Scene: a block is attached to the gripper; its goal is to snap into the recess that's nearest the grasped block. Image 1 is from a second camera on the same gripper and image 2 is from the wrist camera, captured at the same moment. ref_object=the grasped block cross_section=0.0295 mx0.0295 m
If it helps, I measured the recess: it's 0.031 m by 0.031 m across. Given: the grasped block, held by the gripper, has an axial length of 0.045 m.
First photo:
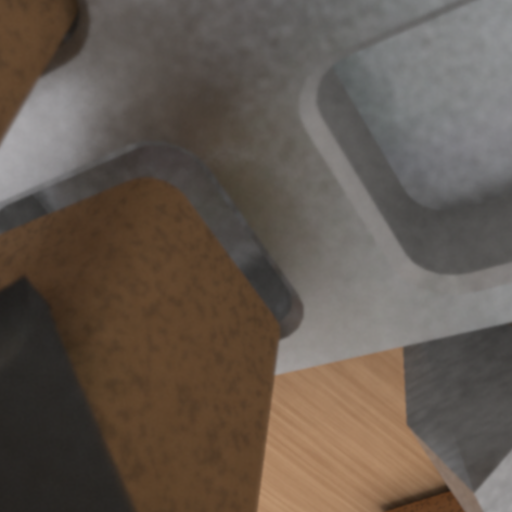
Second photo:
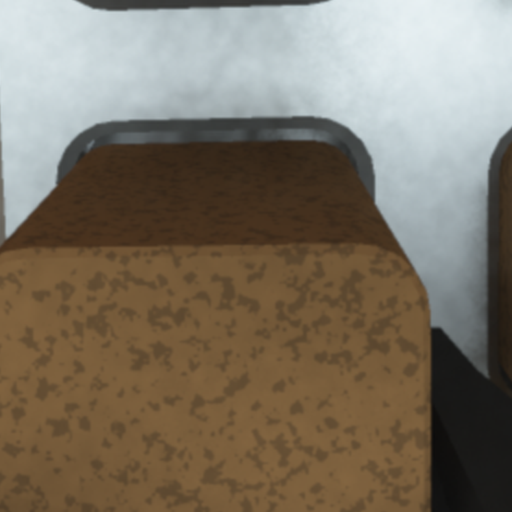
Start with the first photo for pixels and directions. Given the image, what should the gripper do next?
It's lined up and straight, so push it straight in.
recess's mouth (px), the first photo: (136, 273)
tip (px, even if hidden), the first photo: (130, 290)
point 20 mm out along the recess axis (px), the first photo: (96, 398)
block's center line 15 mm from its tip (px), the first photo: (100, 384)
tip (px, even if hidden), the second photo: (214, 279)
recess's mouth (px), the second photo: (216, 274)
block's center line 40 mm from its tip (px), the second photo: (199, 442)
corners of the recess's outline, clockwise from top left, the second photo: (68, 135), (359, 129), (362, 411), (79, 412)
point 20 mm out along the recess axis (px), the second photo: (210, 333)
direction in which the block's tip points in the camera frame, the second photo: [0.07, -0.13, 0.99]
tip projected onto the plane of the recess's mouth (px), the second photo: (215, 272)
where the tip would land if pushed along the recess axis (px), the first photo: (135, 274)

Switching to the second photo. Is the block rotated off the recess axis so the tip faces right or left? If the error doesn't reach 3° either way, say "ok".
ok
